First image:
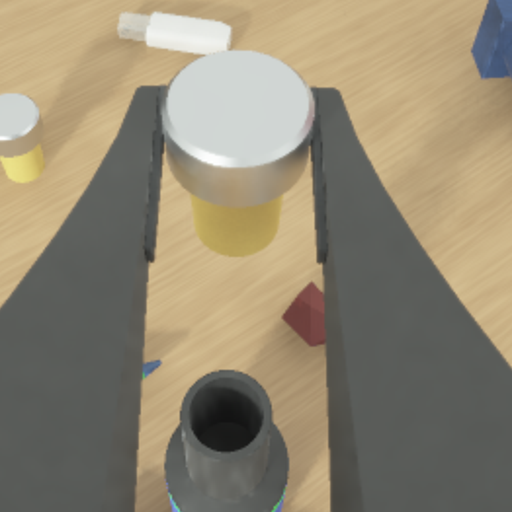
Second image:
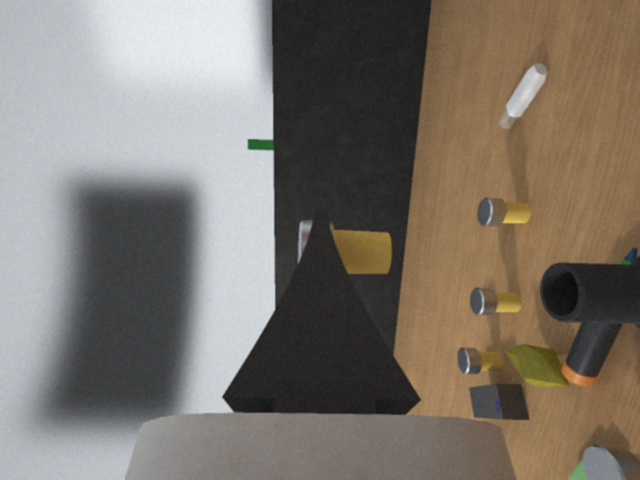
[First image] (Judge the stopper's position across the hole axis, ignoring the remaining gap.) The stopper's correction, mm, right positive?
-2.1 mm

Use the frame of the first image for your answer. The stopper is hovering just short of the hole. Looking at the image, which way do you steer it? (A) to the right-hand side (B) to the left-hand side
B

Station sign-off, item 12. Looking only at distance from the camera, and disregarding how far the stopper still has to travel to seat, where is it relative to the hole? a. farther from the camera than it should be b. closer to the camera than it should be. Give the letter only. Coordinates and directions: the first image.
a

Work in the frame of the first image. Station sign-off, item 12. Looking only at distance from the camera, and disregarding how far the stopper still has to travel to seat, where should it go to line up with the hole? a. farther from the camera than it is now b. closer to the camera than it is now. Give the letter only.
b

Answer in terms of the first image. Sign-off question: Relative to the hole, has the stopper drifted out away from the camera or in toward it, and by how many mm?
Out away from the camera, 15.5 mm
